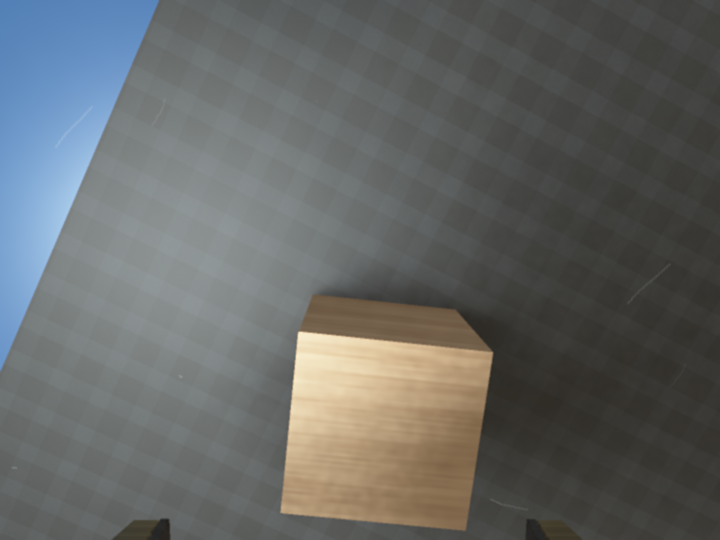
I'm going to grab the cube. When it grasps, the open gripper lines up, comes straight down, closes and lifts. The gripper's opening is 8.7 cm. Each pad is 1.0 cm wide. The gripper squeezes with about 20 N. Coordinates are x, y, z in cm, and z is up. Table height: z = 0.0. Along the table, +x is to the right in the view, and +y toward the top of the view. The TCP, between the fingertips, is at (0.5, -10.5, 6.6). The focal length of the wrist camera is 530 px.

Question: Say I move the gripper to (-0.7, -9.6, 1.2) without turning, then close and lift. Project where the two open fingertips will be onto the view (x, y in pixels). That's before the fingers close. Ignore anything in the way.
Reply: (186, 414) and (440, 415)

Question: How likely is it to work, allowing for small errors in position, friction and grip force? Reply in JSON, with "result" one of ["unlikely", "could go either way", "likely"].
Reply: {"result": "unlikely"}
